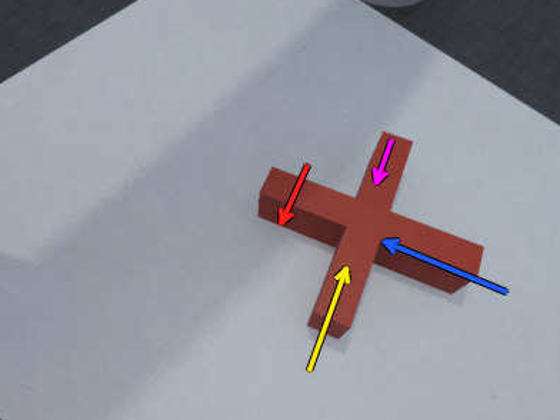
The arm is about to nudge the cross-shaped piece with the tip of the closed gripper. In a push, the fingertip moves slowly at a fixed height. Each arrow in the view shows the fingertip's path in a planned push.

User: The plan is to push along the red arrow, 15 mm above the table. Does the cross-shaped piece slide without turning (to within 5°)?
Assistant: No
